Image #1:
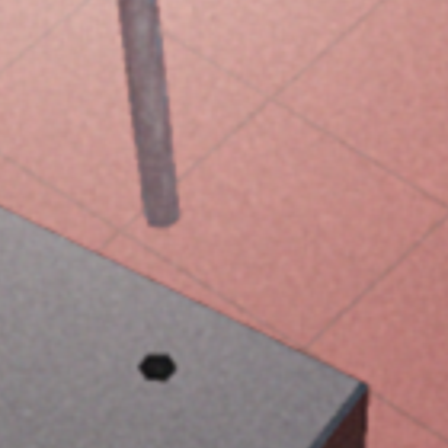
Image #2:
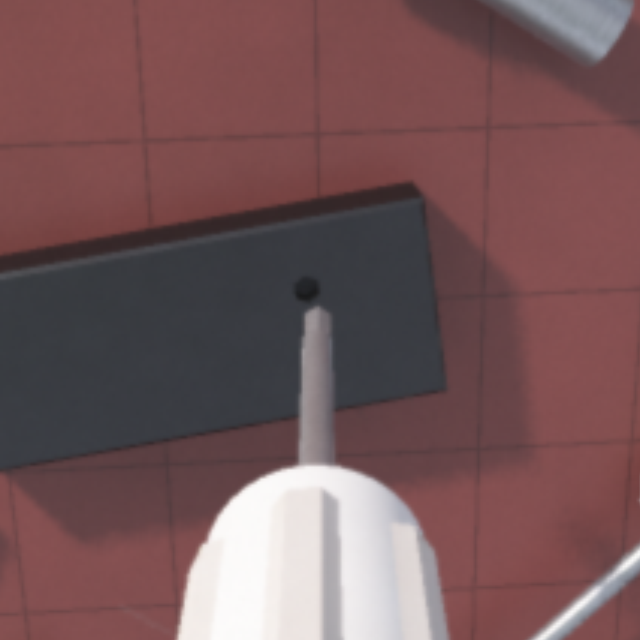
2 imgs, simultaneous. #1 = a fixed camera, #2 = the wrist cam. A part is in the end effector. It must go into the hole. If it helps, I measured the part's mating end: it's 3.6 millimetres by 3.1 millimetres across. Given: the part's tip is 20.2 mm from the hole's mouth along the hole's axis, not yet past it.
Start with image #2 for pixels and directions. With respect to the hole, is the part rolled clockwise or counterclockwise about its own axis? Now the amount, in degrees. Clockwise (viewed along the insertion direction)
Clockwise, 11°
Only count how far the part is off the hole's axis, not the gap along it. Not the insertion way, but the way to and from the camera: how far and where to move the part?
1 mm farther from the camera
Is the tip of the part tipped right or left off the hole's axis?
Right
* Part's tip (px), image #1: [162, 218]
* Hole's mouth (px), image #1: [157, 367]
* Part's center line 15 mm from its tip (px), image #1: [148, 98]
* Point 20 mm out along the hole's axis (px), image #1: [155, 228]
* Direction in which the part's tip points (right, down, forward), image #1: [0.05, 0.61, 0.79]
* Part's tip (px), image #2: [317, 319]
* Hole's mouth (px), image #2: [306, 289]
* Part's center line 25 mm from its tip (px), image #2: [317, 381]
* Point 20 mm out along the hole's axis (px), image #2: [319, 328]
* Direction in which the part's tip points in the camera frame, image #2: [0.01, -0.46, 0.89]
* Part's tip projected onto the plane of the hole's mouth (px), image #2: [305, 280]
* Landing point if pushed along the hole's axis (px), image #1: [164, 358]
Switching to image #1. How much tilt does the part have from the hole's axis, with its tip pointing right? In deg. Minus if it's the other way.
4
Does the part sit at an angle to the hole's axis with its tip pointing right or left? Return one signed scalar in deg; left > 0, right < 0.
-4
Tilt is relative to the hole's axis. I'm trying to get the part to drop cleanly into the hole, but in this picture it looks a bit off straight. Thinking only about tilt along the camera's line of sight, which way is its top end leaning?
Away from the camera
